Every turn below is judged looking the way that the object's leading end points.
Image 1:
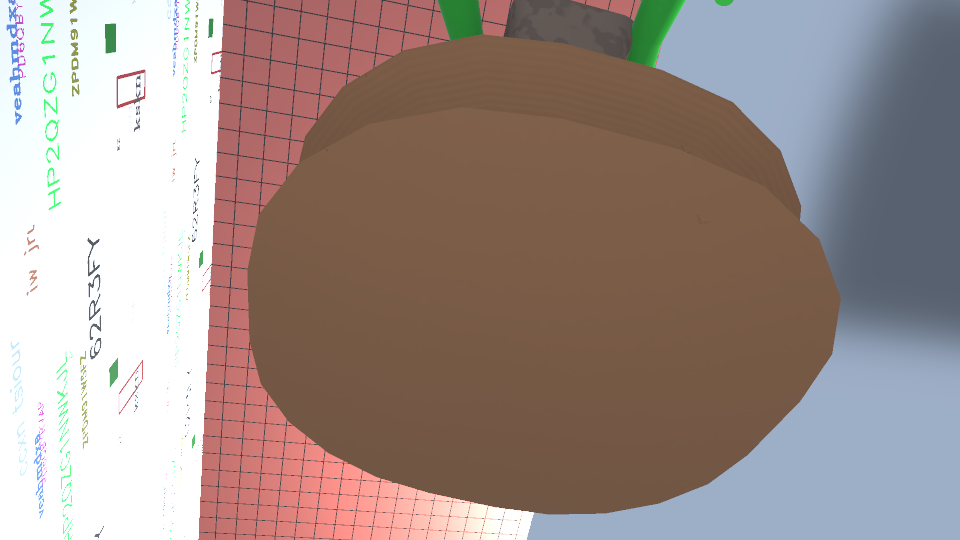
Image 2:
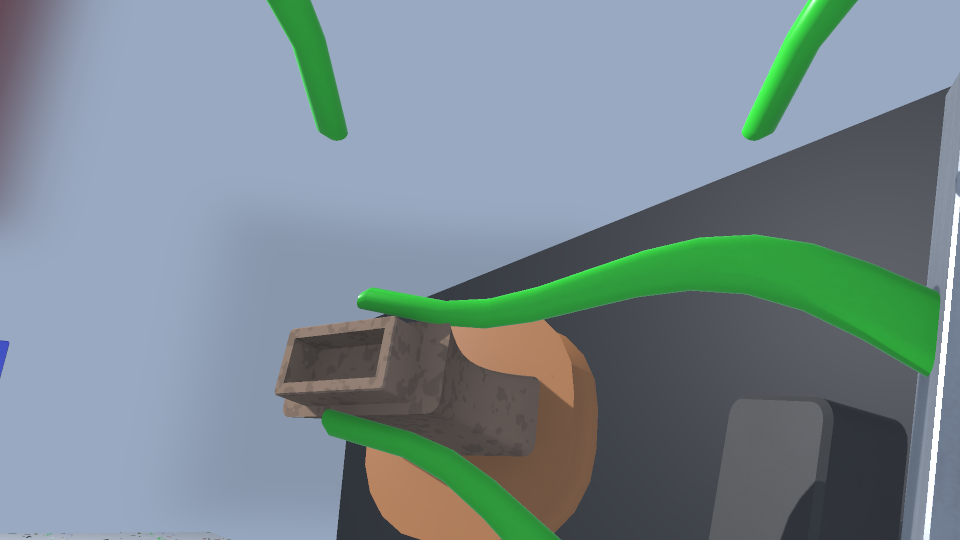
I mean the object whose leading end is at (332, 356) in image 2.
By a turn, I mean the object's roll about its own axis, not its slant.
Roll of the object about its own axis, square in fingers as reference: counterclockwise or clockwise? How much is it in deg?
13° clockwise
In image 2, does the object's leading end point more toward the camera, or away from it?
Toward
